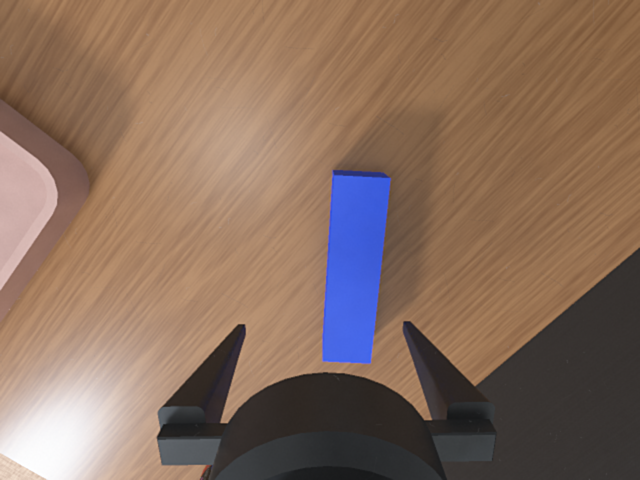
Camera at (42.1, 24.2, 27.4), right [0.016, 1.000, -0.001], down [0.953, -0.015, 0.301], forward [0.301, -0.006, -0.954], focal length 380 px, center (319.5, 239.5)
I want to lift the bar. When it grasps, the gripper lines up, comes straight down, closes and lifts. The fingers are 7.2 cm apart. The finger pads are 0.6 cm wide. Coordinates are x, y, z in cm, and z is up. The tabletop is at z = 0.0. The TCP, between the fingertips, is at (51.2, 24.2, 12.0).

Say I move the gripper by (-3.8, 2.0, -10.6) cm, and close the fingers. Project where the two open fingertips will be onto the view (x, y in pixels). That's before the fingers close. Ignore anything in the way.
(299, 199) and (402, 197)

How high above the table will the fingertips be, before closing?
1.4 cm

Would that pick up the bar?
Yes.
